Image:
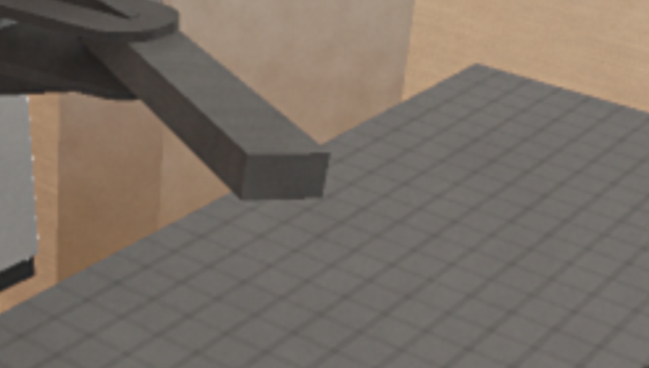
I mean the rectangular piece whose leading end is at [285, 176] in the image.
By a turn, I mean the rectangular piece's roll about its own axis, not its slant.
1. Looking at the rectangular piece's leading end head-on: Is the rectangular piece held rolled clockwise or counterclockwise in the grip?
clockwise
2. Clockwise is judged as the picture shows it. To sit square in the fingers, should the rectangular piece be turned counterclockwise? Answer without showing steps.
yes
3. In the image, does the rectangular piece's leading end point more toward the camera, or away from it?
toward
